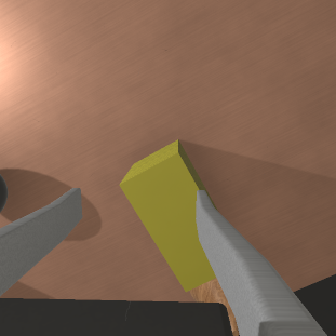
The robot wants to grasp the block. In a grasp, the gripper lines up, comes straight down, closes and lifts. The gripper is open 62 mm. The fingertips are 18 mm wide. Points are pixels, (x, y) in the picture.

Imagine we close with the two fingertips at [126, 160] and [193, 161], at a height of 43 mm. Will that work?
No.
